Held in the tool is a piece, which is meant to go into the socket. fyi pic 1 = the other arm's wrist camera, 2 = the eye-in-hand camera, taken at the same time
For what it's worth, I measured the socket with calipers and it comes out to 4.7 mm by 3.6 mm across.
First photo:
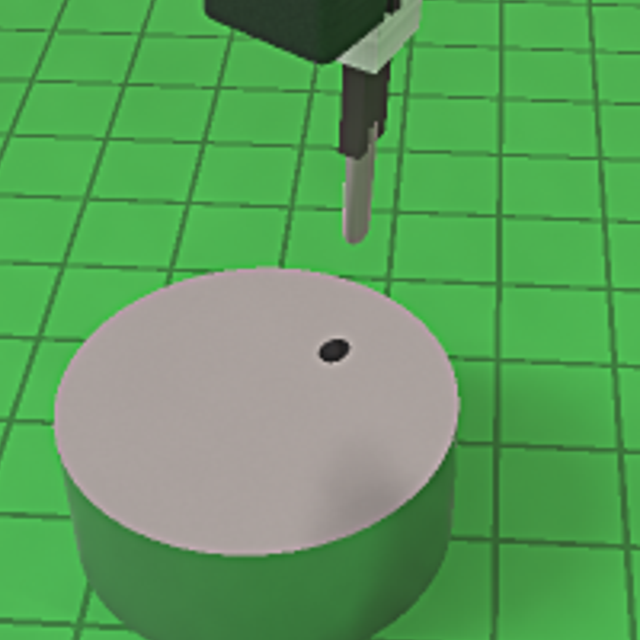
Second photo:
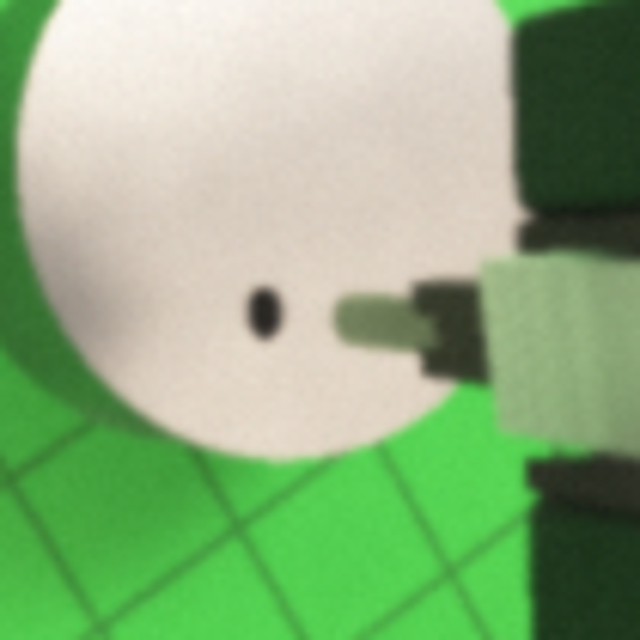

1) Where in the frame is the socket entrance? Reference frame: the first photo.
[334, 350]
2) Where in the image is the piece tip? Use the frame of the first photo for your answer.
[355, 236]
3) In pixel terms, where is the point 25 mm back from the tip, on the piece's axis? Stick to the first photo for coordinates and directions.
[367, 57]
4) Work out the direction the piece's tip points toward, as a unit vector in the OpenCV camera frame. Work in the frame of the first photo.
[-0.06, 0.74, 0.67]
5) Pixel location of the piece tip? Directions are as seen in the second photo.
[344, 318]
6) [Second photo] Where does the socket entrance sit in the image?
[265, 313]
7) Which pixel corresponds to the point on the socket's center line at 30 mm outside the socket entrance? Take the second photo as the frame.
[455, 317]
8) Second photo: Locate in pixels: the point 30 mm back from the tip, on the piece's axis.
[563, 339]
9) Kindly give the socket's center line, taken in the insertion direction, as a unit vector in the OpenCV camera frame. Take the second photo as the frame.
[-0.31, -0.03, 0.95]
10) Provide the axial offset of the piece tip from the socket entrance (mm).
20 mm
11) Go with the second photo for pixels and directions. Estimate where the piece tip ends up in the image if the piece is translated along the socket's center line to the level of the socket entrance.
[229, 316]
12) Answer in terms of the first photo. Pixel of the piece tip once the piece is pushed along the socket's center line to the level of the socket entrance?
[356, 360]
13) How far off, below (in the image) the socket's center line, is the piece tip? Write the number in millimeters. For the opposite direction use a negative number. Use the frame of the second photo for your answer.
0
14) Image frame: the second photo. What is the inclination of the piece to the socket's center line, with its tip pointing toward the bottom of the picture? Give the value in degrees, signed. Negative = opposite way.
-2
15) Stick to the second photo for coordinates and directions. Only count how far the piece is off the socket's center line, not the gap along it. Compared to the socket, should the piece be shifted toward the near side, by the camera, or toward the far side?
Toward the far side, 3 mm.
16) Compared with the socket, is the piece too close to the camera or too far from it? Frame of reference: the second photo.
Too close
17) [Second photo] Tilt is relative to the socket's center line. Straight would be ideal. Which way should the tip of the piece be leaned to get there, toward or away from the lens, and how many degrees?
Toward the lens, 3°
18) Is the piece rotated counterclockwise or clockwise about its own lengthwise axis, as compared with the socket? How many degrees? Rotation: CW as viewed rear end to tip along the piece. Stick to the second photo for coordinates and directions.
Unclear from this view: somewhere between 2 degrees counterclockwise and 30 degrees counterclockwise. A closer look or another angle would help.
